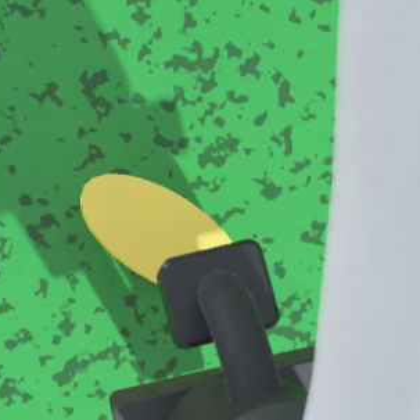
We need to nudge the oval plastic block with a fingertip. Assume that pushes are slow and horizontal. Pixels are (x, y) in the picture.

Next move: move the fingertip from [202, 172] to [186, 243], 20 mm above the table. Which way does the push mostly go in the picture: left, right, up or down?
down

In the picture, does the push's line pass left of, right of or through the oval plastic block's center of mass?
Right of it

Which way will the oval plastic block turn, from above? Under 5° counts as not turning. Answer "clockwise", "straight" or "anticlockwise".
clockwise
